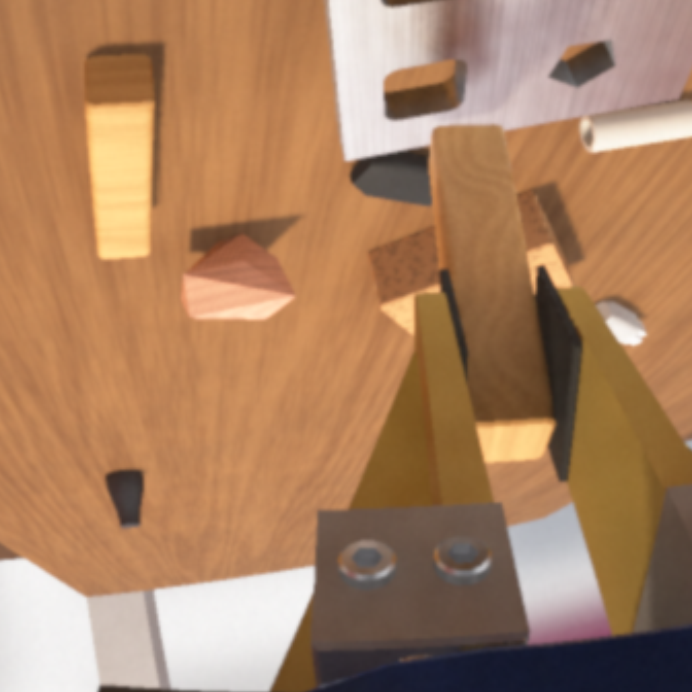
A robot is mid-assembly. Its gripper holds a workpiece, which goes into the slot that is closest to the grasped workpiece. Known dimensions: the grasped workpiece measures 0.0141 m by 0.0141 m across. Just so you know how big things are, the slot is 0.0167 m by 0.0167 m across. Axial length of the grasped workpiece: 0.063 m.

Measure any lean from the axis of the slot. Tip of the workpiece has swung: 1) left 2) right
2
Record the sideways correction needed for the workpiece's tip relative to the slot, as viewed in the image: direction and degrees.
Left, 7°
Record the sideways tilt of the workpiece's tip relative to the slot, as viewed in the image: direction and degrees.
Right, 7°
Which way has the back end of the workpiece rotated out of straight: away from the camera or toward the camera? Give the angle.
Toward the camera, 13°
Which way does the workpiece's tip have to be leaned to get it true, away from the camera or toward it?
Toward
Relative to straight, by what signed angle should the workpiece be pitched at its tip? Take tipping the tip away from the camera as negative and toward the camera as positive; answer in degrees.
+13°
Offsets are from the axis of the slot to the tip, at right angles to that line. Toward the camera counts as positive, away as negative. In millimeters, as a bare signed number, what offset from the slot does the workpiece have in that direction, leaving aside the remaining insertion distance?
-7.6
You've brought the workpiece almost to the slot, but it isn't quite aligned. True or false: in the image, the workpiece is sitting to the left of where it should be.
False
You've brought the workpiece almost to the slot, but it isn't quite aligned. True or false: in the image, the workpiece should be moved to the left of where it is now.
True
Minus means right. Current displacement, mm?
-4.1 mm
